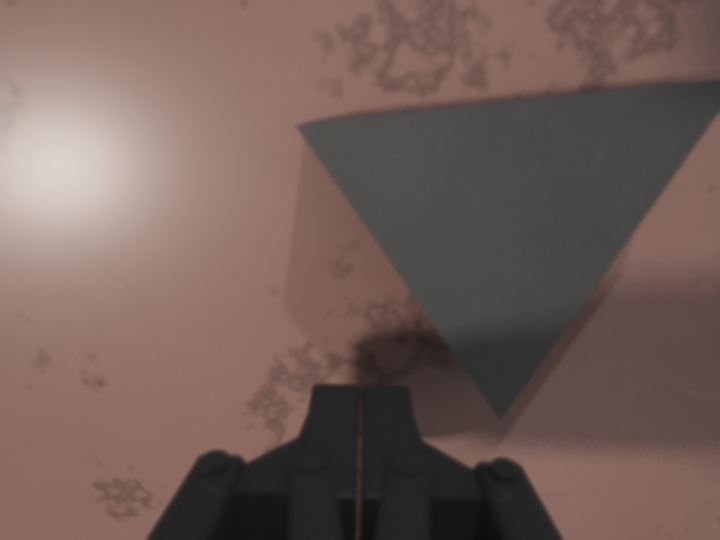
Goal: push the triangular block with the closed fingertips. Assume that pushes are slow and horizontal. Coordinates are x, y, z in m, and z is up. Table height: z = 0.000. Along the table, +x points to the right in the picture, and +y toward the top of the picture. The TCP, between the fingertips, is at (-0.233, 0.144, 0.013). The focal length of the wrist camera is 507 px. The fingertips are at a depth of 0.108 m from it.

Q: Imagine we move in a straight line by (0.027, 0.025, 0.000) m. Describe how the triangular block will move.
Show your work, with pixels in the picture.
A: The push goes from (360, 431) to (498, 325).
In the picture, it goes mostly right.
The center of mass is at (497, 213). Projected to the push's height, it's at (503, 218).
The push's line passes below the center of mass.
Pushing right, below the center of mass, turns it counterclockwise.
Answer: It slides, and turns counterclockwise by about 30° (seen from above).

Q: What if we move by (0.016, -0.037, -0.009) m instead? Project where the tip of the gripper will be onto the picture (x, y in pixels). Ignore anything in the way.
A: (422, 532)

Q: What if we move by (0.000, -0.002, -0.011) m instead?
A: (360, 412)

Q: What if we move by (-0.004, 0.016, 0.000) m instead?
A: (342, 363)
